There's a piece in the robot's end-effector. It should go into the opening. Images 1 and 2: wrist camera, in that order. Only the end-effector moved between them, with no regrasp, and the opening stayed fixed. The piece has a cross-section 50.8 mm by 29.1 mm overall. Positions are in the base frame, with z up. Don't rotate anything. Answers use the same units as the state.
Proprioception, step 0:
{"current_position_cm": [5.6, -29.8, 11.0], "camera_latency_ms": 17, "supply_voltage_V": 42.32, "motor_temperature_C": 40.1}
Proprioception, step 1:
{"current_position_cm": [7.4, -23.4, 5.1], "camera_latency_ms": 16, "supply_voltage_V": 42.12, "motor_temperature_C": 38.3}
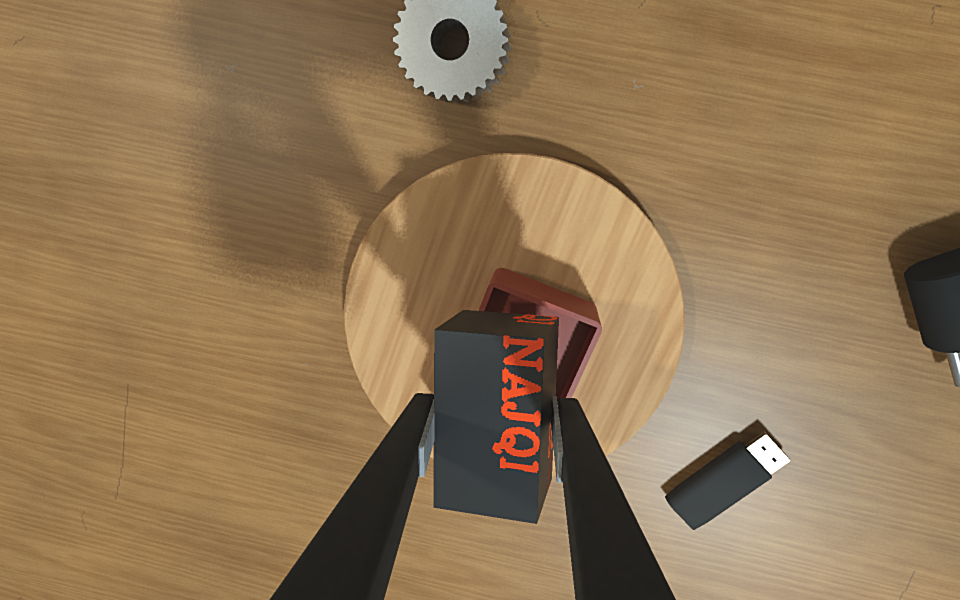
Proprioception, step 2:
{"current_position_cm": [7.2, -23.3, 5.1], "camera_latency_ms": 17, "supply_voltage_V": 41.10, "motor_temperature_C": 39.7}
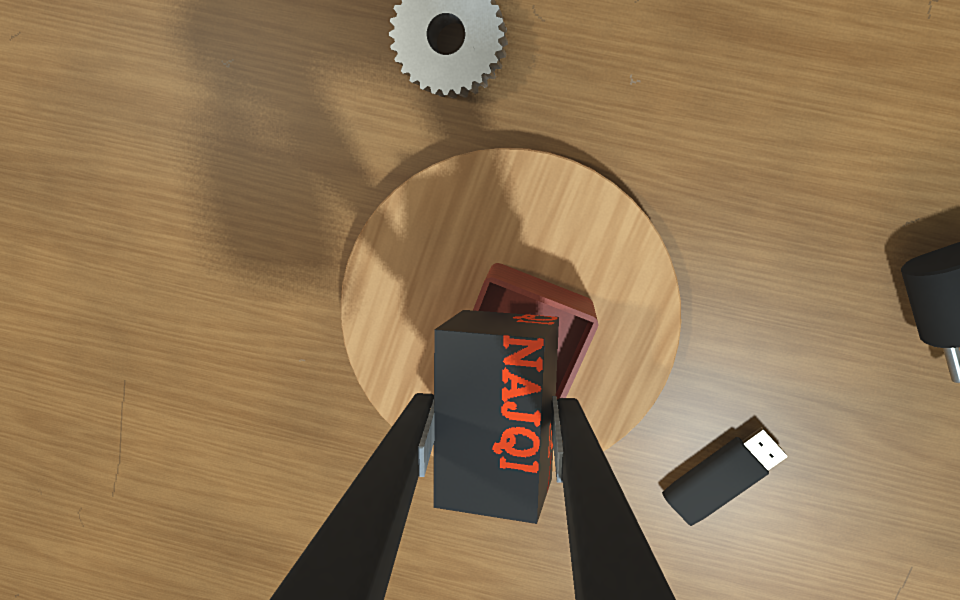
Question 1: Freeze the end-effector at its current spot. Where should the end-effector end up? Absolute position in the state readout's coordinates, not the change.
[7.2, -23.3, 5.1]
